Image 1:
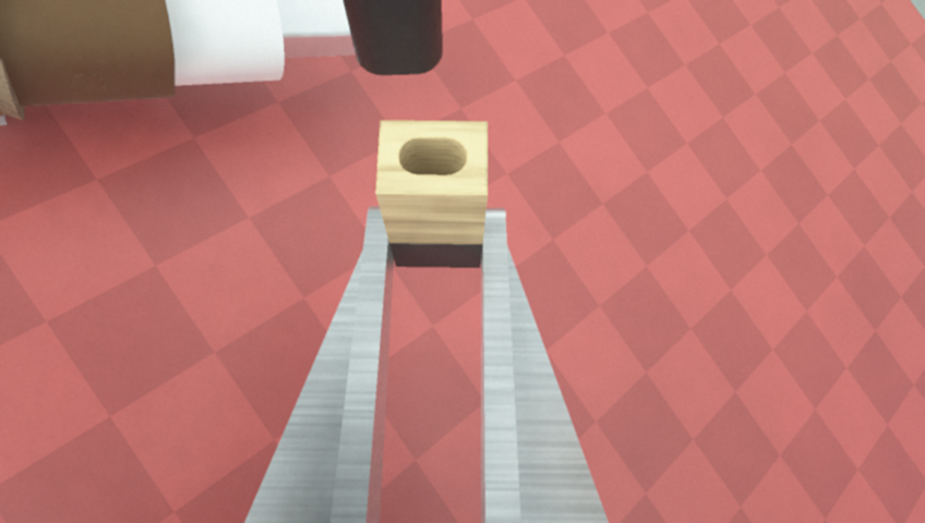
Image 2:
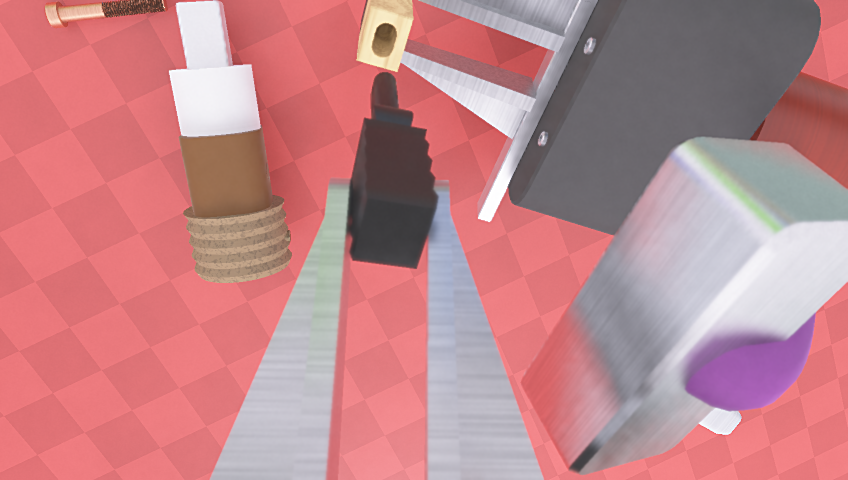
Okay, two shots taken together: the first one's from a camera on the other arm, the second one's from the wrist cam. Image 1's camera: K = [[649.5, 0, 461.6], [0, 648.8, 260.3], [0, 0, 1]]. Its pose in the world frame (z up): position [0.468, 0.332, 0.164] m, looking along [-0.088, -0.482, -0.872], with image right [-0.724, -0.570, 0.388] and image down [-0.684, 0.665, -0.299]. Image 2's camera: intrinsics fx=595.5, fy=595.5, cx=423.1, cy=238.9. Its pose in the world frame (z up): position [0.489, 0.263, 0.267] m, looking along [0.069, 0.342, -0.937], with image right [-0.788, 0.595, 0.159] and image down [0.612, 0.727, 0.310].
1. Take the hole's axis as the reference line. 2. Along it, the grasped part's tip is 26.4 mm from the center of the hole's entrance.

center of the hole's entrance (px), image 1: [432, 155]
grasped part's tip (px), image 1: [399, 53]
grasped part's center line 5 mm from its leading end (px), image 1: [396, 27]
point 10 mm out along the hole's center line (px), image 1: [430, 121]
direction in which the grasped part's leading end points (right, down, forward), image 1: [-0.01, 0.29, 0.96]
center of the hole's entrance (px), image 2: [384, 40]
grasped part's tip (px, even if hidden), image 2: [383, 88]
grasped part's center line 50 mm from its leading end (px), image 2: [390, 196]
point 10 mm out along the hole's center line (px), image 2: [383, 53]
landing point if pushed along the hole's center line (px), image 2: [384, 50]
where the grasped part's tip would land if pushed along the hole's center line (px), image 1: [413, 160]
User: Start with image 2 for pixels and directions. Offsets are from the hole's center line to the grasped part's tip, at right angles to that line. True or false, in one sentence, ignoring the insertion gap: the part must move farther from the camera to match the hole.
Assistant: False, it must not move farther from the camera.
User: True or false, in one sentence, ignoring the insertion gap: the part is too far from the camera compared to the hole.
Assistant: True, it is too far from the camera.
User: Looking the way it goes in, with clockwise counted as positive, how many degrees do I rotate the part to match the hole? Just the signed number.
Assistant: +3
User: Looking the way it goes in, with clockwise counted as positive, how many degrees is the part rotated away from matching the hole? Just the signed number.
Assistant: -3
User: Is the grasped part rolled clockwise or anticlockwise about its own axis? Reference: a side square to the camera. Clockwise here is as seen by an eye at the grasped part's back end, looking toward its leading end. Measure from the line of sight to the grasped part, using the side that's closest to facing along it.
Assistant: clockwise
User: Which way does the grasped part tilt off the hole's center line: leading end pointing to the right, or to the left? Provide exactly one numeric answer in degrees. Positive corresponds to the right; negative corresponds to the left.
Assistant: -3
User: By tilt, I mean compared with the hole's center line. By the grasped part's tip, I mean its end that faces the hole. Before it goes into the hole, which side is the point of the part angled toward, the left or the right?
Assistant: It's angled toward the left.
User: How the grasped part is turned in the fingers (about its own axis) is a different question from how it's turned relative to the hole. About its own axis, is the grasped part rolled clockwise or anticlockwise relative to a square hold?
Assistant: clockwise
